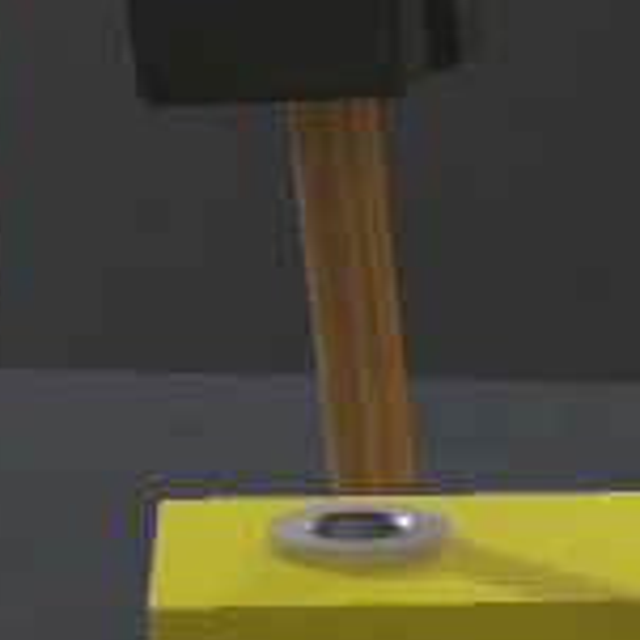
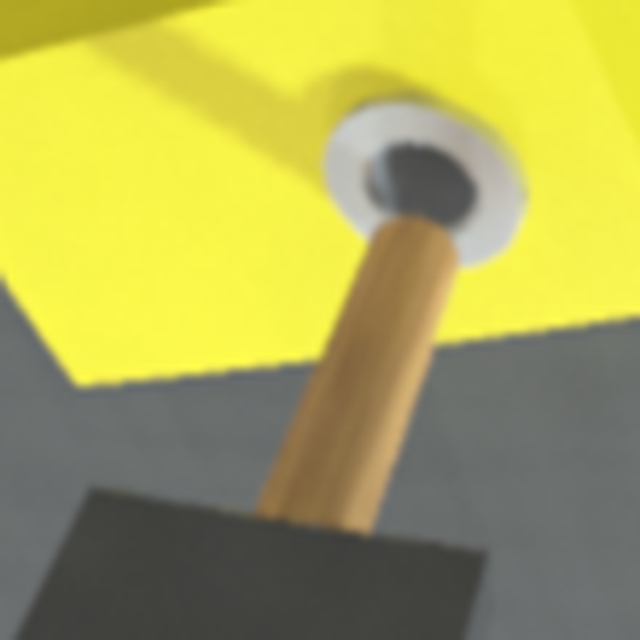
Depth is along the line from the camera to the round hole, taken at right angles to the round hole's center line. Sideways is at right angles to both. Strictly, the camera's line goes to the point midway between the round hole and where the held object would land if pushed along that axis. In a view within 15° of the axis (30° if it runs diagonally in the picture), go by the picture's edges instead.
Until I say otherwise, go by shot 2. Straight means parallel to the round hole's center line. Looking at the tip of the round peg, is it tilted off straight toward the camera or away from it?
Away
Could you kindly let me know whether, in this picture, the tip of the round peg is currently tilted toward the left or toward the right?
The tip is tilted toward the left.
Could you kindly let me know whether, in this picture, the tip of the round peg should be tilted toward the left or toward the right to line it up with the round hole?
The tip should be tilted toward the right.
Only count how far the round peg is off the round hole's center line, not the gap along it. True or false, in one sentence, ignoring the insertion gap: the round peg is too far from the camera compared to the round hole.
True, it is too far from the camera.
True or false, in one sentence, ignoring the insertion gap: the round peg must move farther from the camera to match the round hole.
False, it must not move farther from the camera.
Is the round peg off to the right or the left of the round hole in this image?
The right
